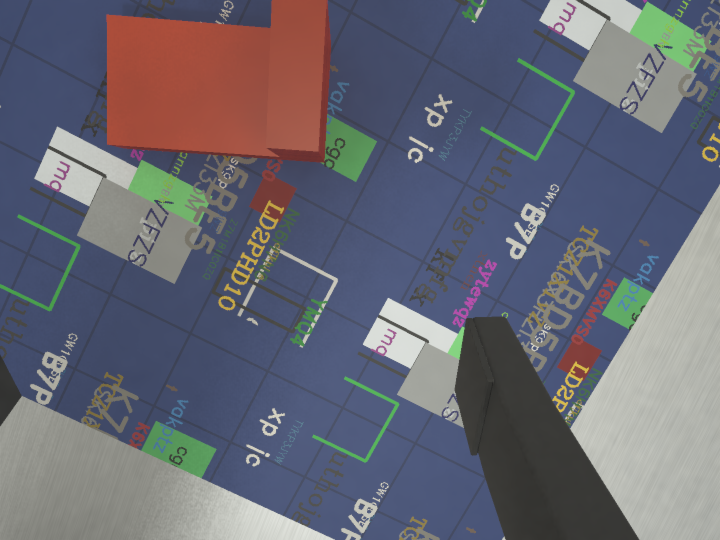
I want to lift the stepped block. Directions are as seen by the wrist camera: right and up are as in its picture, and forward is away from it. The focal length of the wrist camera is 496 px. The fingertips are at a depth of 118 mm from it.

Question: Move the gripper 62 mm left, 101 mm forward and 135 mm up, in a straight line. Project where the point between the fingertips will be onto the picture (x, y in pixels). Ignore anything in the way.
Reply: (152, 11)

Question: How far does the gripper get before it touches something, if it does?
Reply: About 109 mm
